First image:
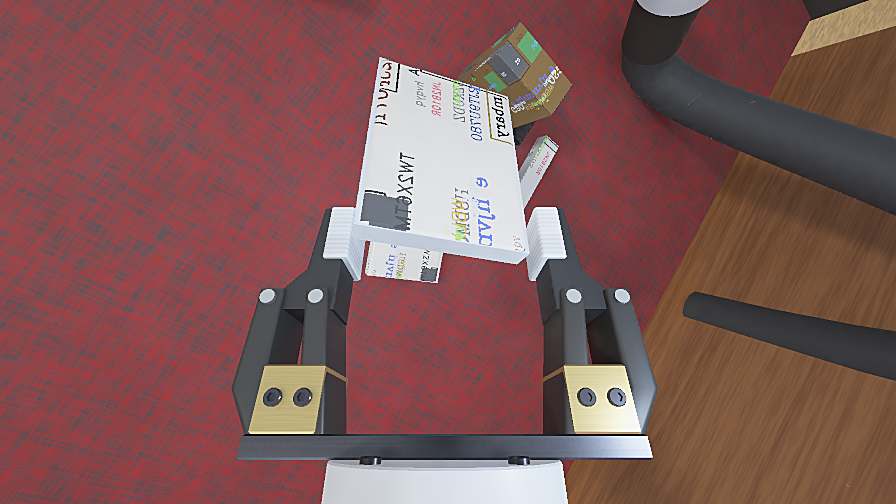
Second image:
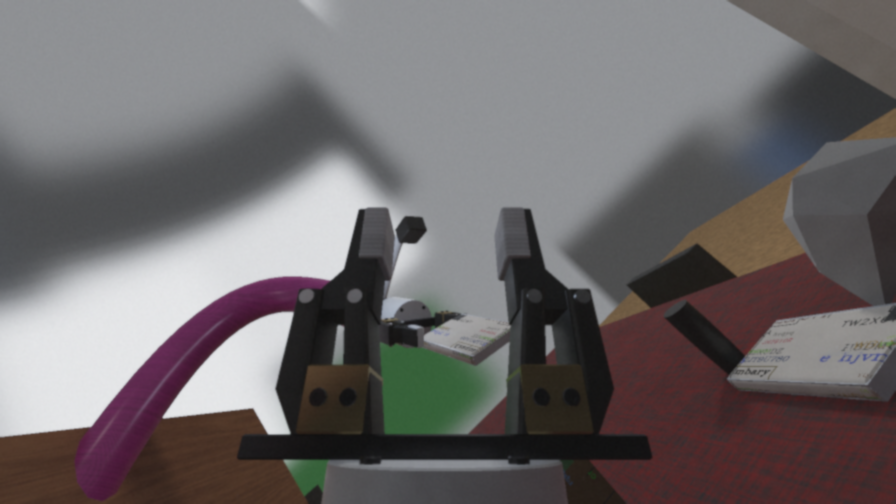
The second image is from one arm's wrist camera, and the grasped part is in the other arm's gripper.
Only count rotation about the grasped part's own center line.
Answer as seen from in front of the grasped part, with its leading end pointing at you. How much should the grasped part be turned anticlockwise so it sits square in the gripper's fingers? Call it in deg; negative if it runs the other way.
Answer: -18.7
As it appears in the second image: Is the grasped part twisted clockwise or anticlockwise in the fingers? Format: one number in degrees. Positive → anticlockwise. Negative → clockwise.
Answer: 18.7
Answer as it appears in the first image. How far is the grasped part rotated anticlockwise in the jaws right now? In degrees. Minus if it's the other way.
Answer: -18.7
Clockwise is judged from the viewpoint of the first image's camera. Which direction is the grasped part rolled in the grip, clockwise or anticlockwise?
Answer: Clockwise
